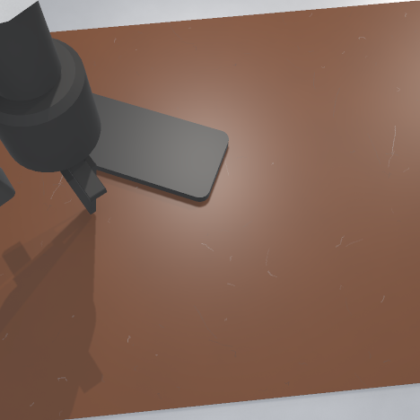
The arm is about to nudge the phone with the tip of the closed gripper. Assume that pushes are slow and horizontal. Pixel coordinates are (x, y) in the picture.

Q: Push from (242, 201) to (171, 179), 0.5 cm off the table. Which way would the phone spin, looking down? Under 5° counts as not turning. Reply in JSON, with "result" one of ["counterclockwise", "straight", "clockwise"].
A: {"result": "clockwise"}

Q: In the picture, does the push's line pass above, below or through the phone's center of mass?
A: Below it

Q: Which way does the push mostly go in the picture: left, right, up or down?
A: left
